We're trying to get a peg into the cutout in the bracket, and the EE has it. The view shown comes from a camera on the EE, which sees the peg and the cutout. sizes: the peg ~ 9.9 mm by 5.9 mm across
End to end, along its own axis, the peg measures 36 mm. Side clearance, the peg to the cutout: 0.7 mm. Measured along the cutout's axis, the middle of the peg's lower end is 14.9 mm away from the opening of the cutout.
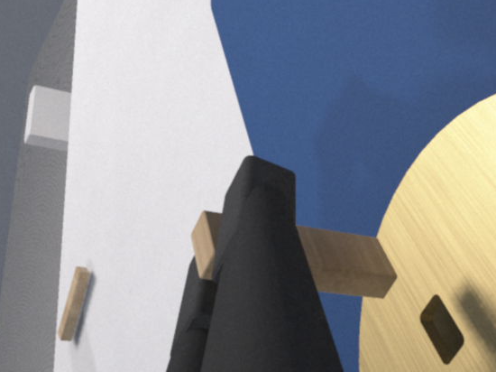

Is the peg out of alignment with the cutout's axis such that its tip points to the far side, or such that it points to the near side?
Near side
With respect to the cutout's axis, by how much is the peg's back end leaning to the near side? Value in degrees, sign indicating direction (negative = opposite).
-2
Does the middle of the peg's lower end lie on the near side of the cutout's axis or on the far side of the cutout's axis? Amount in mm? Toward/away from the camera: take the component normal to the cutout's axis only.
Far side, 1 mm
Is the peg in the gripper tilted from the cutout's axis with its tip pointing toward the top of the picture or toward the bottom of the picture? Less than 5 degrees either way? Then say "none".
none
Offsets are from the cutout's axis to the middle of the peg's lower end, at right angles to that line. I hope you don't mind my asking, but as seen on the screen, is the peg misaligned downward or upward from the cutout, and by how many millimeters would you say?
Upward, 9 mm
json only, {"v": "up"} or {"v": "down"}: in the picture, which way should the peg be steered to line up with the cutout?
{"v": "down"}
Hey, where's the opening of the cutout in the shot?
(441, 328)
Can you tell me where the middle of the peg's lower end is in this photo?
(380, 267)
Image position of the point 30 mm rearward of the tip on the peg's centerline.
(233, 247)
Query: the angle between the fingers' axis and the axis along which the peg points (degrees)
72 degrees
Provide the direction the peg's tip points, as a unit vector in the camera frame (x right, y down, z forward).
[0.86, 0.27, 0.44]
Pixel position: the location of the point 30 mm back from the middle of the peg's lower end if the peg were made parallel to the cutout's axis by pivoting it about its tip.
(236, 248)
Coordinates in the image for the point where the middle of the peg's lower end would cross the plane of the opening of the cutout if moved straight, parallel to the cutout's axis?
(440, 275)
